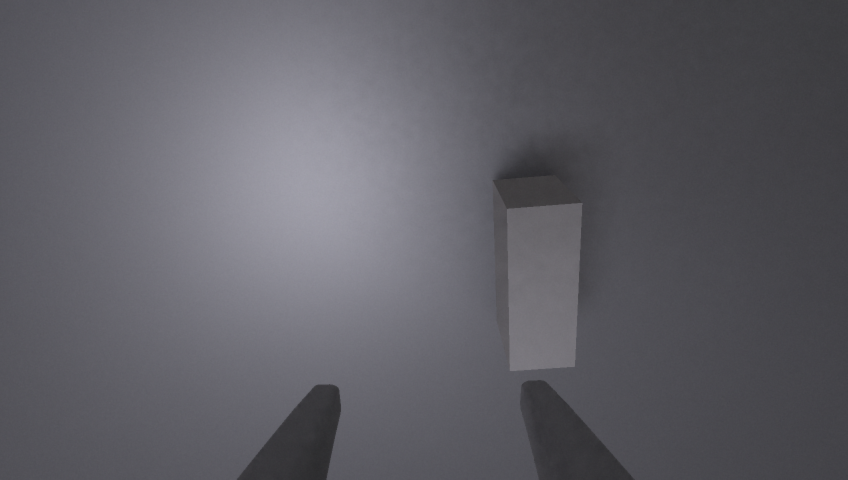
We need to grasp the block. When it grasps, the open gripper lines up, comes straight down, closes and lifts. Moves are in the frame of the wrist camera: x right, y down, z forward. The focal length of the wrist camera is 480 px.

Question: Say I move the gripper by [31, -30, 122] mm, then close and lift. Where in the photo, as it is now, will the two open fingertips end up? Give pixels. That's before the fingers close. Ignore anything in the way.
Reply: [437, 265] and [532, 263]

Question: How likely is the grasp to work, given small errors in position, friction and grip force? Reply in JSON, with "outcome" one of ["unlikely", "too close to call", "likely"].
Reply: {"outcome": "unlikely"}

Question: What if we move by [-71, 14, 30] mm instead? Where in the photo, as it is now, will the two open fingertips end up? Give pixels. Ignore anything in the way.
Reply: [148, 409] and [294, 406]

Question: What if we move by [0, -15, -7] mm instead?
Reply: [335, 351] and [526, 347]
